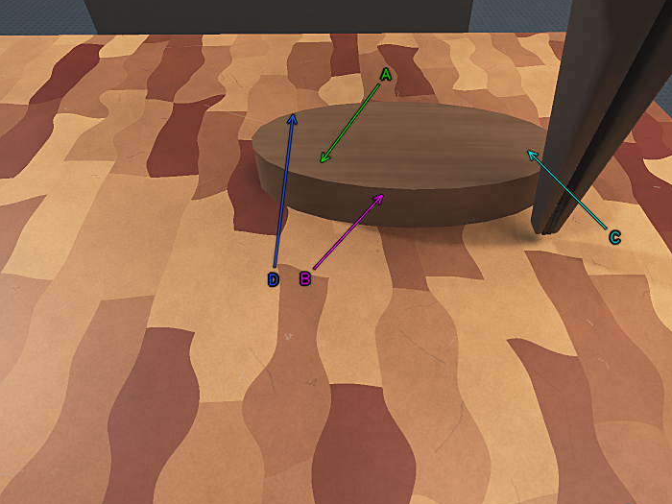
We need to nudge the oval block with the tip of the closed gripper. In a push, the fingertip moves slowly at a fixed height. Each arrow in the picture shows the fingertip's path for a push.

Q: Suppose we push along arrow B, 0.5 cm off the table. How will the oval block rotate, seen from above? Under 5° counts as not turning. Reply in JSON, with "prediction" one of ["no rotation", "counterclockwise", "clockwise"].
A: {"prediction": "no rotation"}
